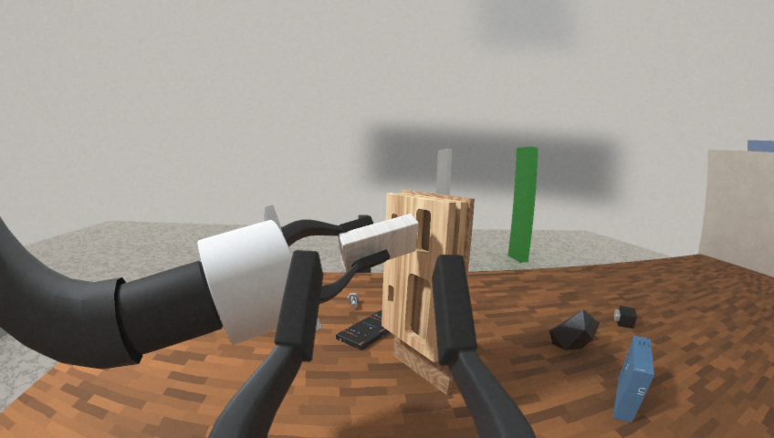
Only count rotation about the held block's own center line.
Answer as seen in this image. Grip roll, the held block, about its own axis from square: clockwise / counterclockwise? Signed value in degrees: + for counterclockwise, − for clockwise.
29
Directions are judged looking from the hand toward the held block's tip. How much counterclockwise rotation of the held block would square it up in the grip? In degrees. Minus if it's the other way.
-29
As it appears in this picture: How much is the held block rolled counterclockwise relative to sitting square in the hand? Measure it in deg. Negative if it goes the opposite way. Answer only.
29
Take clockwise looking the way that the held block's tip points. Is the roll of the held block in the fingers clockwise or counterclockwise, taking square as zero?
Counterclockwise
